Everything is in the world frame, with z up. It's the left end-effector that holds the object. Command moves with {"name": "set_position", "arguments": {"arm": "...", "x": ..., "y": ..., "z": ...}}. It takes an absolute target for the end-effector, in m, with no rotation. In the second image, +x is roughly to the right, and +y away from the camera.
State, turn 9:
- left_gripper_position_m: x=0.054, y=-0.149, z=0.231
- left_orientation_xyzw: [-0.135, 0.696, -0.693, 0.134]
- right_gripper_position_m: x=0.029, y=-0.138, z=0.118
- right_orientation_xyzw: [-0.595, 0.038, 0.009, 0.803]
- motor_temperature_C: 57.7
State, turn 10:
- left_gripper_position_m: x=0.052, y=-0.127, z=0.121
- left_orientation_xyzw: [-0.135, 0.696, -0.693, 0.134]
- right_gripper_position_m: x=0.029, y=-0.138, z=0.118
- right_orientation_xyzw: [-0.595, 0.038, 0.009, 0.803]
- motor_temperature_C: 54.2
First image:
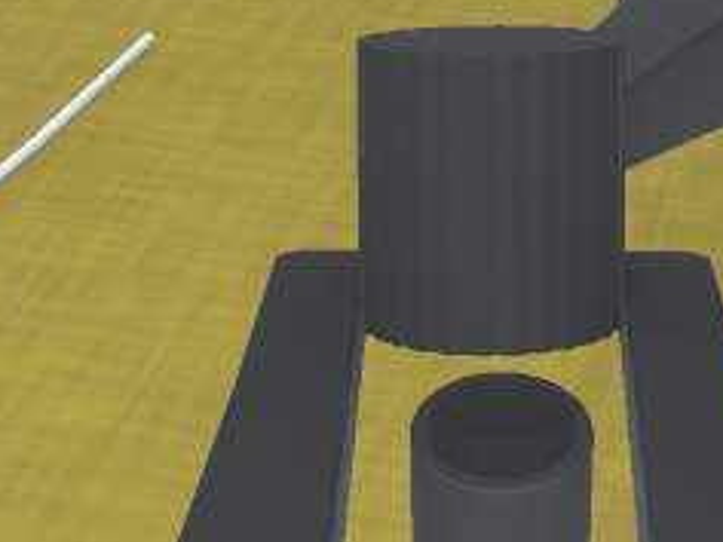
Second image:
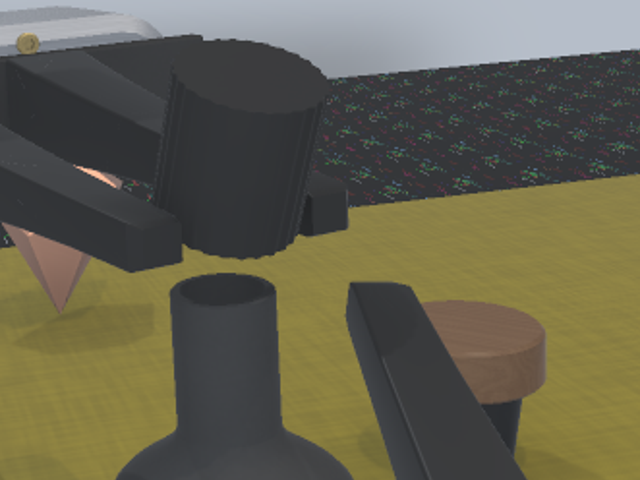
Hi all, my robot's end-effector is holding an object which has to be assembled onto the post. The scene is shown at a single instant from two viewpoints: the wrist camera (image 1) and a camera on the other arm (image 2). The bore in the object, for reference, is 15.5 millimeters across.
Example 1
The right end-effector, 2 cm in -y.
{"name": "set_position", "arguments": {"arm": "right", "x": 0.029, "y": -0.158, "z": 0.118}}

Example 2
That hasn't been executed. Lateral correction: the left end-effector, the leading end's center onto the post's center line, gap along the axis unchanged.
{"name": "set_position", "arguments": {"arm": "left", "x": 0.051, "y": -0.127, "z": 0.121}}
